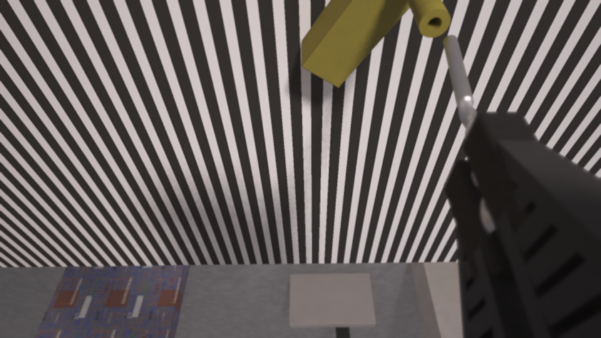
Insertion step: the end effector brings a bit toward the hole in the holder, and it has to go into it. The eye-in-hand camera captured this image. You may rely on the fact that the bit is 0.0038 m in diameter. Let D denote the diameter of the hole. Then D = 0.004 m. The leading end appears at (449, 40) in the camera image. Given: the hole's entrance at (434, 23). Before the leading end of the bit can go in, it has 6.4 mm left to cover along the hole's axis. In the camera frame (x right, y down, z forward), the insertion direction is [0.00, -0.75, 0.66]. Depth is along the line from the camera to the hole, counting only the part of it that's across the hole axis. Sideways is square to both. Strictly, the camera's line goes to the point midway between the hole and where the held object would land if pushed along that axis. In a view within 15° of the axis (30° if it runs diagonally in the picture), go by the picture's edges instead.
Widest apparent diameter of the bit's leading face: 15 px
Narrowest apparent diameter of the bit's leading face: 11 px
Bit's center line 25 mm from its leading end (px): (463, 94)
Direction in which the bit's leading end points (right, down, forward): [0.13, -0.75, 0.64]
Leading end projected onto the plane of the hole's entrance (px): (444, 29)
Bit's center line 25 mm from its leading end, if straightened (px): (477, 94)

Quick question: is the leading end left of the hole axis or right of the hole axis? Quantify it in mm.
1.6 mm right

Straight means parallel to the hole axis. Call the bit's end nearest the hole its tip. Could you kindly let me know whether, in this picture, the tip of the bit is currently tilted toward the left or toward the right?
The tip is tilted toward the right.

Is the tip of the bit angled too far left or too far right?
Too far right

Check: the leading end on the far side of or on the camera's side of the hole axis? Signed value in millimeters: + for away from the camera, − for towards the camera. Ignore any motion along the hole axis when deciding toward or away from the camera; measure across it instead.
3.3
